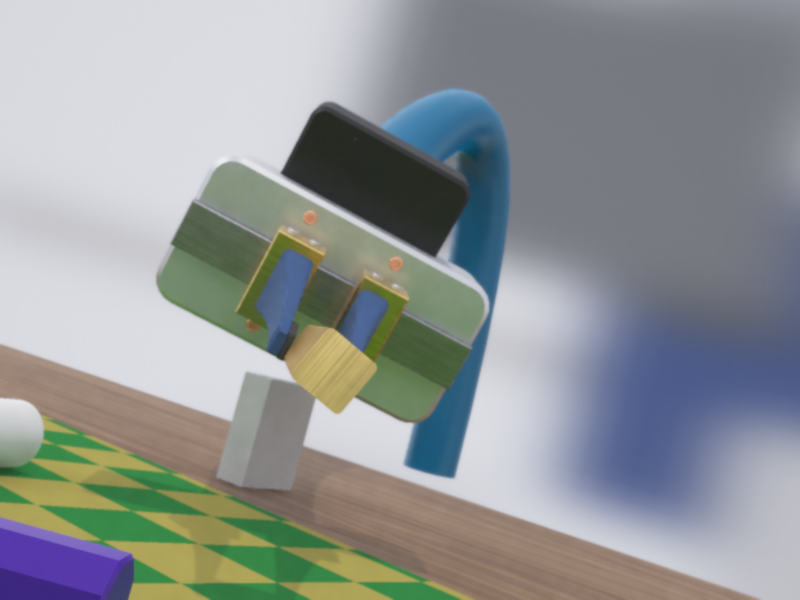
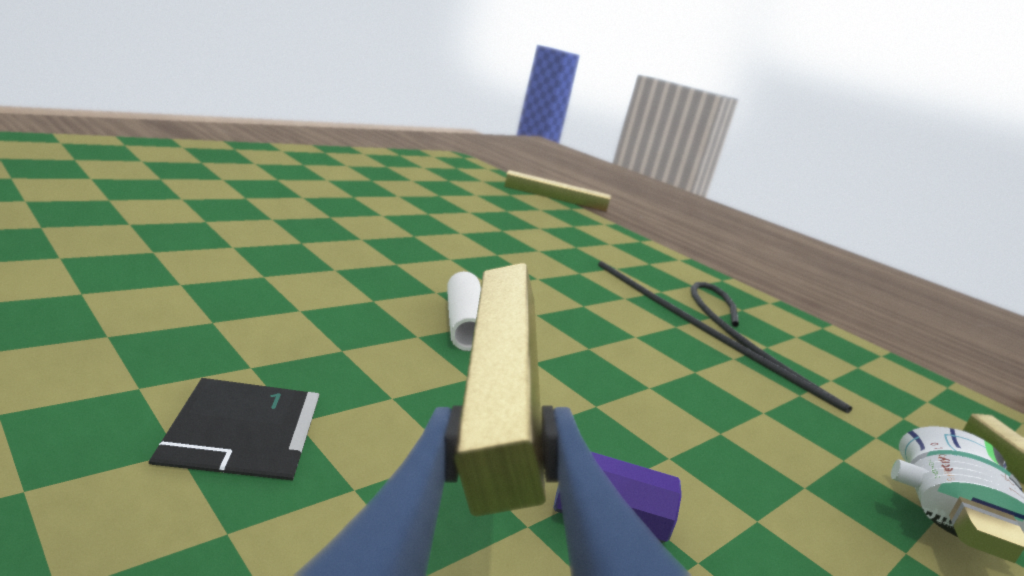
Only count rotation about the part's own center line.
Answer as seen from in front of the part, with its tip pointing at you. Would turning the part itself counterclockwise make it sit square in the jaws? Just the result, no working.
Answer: Yes
